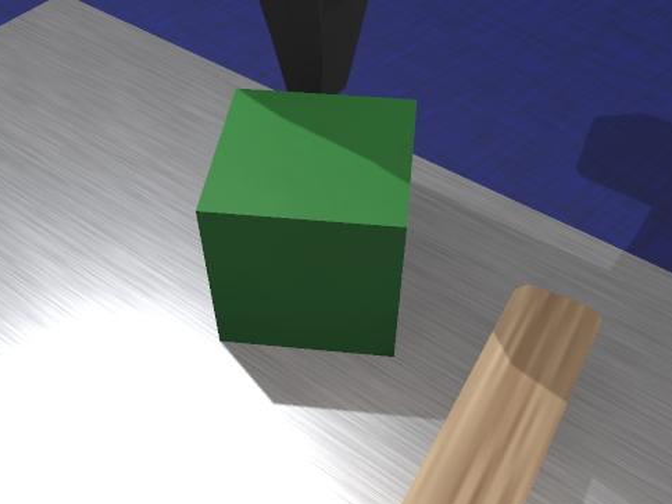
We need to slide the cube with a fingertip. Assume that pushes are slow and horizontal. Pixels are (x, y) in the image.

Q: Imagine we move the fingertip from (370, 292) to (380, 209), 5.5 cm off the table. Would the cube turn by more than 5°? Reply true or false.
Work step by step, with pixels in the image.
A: In the image, it goes mostly up.
The center of mass is at (315, 223). Projected to the push's height, it's at (314, 163).
The push's line passes right of the center of mass.
Pushing up, right of the center of mass, turns it counterclockwise.
Answer: true
